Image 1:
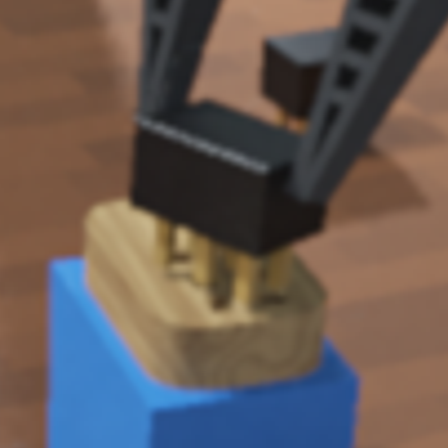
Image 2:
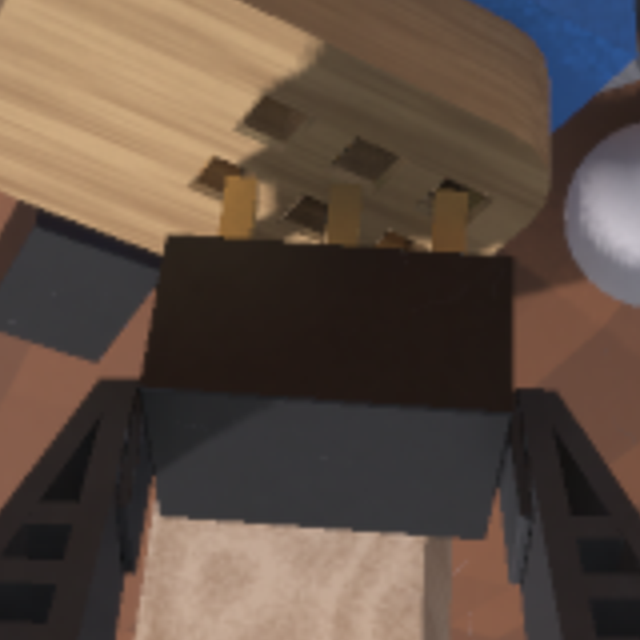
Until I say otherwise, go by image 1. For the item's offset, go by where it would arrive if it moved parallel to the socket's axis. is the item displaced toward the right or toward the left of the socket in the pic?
toward the left
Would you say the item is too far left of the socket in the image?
Yes
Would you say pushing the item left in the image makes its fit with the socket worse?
Yes
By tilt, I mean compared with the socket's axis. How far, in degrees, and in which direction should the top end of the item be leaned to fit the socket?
2° to the left
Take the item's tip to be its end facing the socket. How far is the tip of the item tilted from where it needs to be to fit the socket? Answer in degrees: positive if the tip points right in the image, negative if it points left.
-2°
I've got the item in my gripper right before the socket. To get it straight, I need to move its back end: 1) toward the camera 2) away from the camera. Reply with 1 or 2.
1
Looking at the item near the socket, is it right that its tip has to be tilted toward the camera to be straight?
No
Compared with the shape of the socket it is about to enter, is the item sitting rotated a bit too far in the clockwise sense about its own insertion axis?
No
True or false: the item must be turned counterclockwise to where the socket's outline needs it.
False
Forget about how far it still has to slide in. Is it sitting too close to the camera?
Yes
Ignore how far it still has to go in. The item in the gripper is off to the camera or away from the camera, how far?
To the camera, 3.8 mm.
